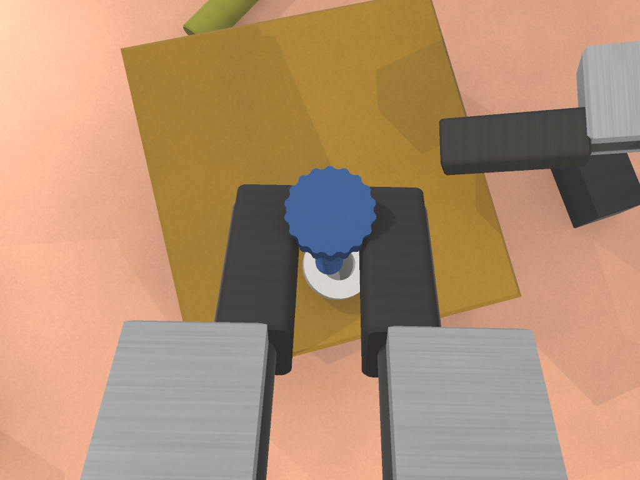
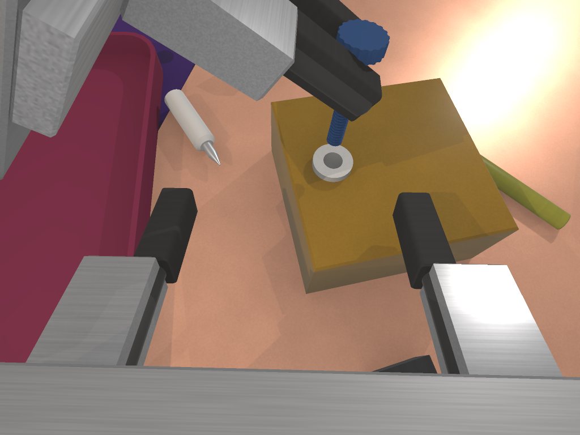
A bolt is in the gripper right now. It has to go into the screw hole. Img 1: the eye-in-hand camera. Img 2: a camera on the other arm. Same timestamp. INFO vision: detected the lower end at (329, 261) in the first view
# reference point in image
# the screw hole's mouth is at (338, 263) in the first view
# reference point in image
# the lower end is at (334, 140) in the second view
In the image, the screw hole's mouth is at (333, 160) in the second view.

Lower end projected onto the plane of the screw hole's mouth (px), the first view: (324, 266)
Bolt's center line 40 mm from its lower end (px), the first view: (330, 212)
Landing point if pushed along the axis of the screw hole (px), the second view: (330, 153)
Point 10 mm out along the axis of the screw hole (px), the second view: (337, 145)
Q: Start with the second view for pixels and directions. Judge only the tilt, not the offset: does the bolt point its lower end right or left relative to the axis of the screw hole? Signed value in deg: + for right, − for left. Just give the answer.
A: -1.1
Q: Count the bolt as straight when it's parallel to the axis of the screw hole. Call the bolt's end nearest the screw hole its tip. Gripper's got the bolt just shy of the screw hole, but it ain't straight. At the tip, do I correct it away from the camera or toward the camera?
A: Away
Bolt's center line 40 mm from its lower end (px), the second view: (362, 40)
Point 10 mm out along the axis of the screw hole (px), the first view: (344, 256)
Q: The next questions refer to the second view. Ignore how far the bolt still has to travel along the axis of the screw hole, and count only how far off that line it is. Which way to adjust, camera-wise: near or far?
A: Near.
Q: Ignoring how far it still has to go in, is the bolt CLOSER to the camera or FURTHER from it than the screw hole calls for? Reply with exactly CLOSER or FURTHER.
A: FURTHER
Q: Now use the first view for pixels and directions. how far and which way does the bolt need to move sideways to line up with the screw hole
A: 3 mm right
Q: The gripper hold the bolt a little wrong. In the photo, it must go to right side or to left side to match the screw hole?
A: Right side
